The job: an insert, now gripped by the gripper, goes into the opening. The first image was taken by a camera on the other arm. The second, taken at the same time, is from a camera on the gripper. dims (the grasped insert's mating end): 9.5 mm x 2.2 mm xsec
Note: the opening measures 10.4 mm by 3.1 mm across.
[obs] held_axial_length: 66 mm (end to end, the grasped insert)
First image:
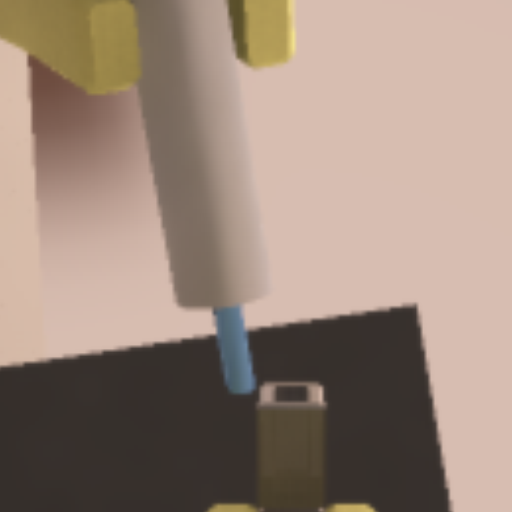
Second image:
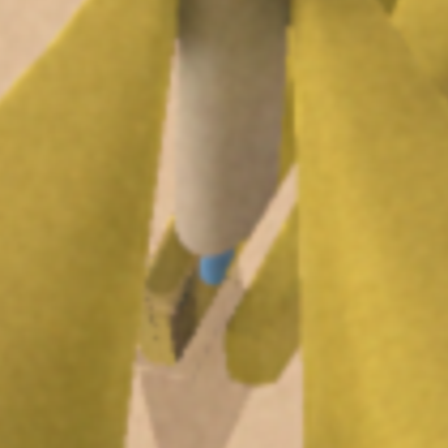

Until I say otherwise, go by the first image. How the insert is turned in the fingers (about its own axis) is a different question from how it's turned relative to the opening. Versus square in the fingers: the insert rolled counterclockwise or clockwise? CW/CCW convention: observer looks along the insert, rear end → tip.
clockwise
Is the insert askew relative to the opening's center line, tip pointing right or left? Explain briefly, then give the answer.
Tip at x=239, y=384
30 mm back along its center line: x=178, y=28
If it were straight, that would be at x=236, y=24
The difference has a component of 57.4 px left
At about 12.1 px/mm, that's 57.4 / 12.1 = 4.7 mm
Its rear end leans asin(4.7 / 30) = 9° that way, so its tip points right
Answer: right
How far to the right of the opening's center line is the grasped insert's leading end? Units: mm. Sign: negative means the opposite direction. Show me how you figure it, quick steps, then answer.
Tip at x=239, y=384, opening at x=291, y=393
Gap along the axis ≈ 0.9 mm
Pushed straight in, it lands at x=239, y=395
Its miss has a component of 51.7 px left
Scale that way ≈ 11.34 px/mm
Offset = 51.7 / 11.34 = 4.6 mm
Answer: -4.6
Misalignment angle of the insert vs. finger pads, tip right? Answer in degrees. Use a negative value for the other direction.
0
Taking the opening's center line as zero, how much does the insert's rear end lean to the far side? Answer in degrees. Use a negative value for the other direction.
-2
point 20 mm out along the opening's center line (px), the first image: x=291, y=160
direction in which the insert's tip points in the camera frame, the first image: [0.16, 0.95, 0.29]
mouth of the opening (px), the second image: x=177, y=254
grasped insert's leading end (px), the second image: x=224, y=249
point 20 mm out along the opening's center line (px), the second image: x=143, y=90
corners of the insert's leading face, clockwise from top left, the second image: x=226, y=213, x=247, y=218, x=221, y=287, x=199, y=281
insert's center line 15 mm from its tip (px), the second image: x=229, y=128
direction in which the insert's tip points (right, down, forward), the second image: [-0.02, 0.79, 0.61]
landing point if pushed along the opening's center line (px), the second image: x=225, y=256
